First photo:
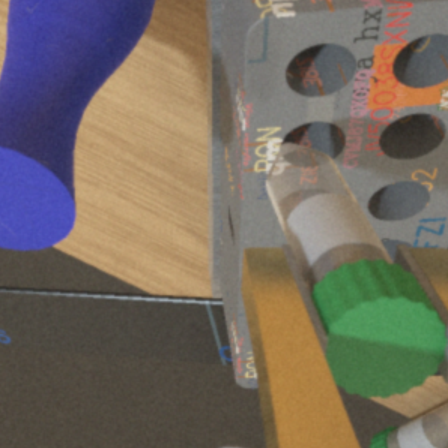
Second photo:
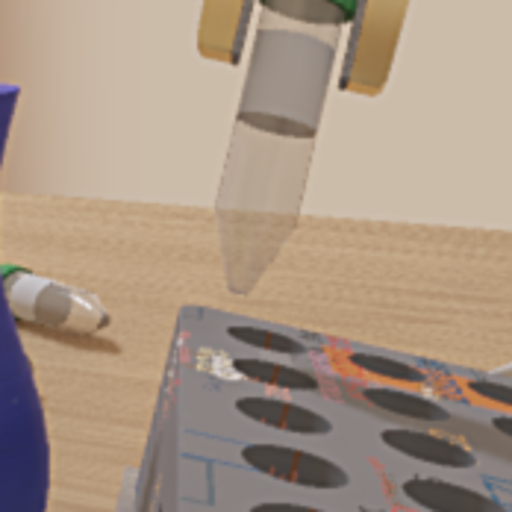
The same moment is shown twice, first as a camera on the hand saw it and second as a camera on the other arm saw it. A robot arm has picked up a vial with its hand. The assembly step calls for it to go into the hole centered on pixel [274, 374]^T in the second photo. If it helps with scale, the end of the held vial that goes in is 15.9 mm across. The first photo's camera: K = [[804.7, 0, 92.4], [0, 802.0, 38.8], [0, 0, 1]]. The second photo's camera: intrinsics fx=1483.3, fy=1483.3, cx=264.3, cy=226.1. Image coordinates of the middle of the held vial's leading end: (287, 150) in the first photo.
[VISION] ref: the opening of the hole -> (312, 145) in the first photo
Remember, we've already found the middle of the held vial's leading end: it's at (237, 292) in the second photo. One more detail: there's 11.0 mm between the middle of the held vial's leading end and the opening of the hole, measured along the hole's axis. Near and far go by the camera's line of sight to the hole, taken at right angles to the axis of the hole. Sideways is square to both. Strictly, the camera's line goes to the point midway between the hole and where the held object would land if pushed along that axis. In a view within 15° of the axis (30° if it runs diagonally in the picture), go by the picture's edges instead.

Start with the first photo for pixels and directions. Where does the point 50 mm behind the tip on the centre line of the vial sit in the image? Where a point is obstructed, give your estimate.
(352, 282)

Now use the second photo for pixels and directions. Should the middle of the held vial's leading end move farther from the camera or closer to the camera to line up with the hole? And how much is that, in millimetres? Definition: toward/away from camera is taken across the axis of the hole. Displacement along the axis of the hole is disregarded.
Closer, 9.5 mm

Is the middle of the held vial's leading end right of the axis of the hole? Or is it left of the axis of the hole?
Left

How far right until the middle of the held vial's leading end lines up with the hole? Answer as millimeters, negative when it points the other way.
+10.3

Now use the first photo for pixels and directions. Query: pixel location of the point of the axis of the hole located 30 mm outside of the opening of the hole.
(344, 241)

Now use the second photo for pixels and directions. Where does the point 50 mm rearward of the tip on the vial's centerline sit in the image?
(296, 40)

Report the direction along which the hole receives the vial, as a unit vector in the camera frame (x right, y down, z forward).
[-0.24, 0.96, 0.16]

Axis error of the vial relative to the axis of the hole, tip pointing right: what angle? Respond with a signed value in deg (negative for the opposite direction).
+1

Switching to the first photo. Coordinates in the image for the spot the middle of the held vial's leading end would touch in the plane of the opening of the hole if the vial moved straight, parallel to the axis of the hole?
(278, 117)

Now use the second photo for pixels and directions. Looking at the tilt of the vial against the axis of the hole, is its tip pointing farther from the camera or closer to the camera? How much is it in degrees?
Closer, 18 degrees

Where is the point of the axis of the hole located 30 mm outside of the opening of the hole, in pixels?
(315, 215)

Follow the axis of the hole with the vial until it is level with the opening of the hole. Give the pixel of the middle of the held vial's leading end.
(223, 347)

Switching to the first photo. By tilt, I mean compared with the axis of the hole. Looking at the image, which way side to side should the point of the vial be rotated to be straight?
Right
